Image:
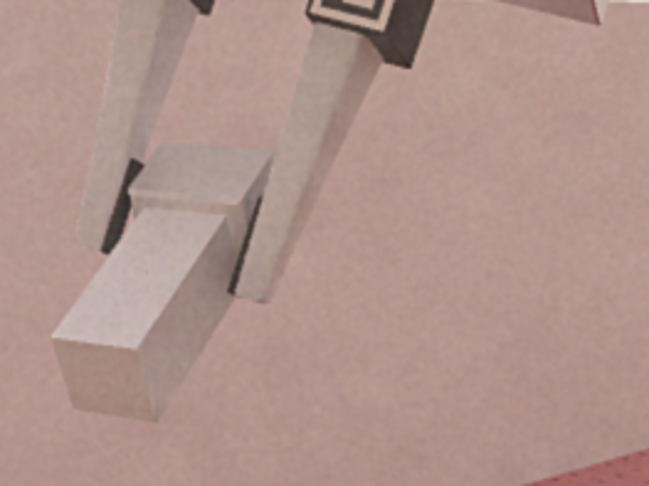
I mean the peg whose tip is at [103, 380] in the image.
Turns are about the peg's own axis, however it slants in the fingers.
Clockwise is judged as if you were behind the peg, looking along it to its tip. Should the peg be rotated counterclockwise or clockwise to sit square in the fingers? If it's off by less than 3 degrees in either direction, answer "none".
Counterclockwise
